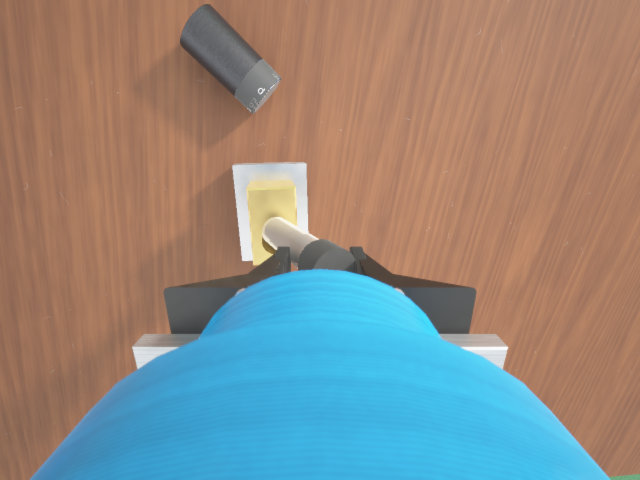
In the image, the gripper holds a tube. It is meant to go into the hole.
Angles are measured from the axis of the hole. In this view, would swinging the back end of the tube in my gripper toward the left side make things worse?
No
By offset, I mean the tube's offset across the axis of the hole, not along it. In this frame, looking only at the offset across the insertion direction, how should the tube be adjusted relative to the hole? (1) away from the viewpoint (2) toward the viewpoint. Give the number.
1
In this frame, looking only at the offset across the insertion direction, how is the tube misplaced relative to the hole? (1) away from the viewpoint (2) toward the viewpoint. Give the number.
2
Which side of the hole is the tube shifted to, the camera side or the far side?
The camera side, 9.1 mm.
